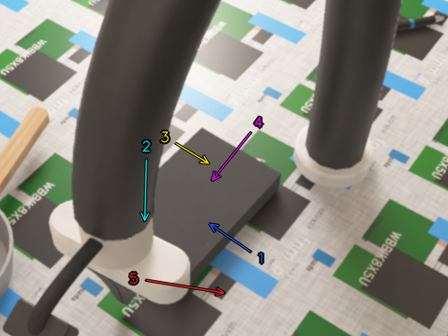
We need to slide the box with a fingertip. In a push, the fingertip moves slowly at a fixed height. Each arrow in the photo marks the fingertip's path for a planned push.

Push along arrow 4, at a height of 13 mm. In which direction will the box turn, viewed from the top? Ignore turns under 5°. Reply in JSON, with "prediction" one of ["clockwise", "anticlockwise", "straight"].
{"prediction": "straight"}
